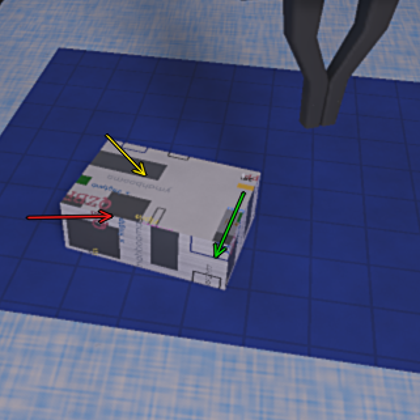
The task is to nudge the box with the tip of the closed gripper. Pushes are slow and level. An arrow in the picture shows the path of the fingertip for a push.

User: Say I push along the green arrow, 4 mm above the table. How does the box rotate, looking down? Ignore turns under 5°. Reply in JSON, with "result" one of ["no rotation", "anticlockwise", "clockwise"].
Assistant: {"result": "clockwise"}
